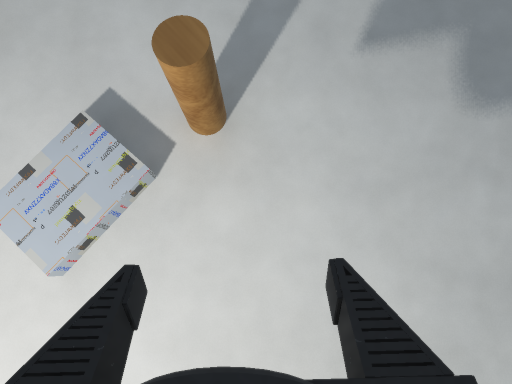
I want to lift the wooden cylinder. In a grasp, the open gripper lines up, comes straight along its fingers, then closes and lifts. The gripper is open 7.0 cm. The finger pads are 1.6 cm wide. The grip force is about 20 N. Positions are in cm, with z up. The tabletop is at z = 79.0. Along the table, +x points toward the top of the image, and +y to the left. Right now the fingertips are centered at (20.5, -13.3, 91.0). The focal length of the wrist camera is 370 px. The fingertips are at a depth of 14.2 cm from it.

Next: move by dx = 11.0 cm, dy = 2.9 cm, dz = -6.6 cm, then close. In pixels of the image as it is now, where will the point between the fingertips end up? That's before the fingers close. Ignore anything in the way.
(197, 94)

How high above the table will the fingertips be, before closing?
5.4 cm

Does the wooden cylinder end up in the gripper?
Yes.

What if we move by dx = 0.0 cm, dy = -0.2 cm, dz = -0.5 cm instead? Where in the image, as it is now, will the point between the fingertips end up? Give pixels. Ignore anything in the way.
(240, 275)

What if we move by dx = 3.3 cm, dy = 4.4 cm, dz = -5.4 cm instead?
(162, 212)

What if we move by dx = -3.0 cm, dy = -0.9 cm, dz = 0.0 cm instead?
(258, 358)

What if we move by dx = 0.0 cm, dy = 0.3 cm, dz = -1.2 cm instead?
(231, 275)

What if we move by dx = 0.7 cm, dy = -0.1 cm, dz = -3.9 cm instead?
(242, 260)

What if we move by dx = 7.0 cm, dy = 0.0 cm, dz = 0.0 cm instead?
(237, 105)

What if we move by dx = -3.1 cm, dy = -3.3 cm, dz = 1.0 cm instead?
(331, 370)
